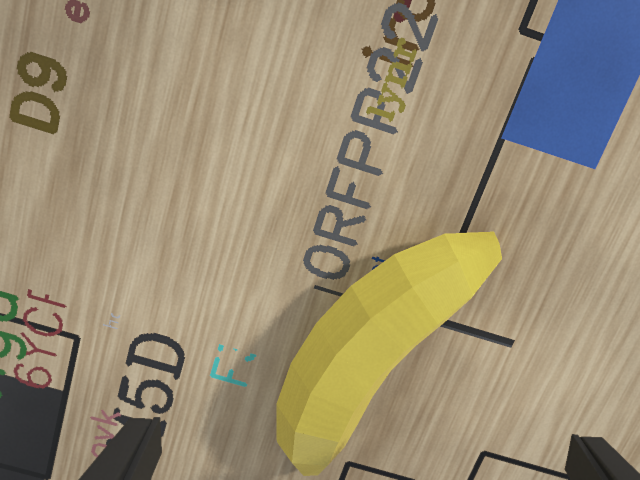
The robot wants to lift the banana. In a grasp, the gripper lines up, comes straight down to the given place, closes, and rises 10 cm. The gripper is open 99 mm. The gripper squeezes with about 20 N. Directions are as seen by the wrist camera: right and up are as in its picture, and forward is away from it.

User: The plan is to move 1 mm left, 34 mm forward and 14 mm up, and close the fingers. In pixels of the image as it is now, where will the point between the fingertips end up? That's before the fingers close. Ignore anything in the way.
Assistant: (353, 357)

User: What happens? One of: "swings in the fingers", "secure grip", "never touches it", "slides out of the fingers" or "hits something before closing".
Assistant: slides out of the fingers
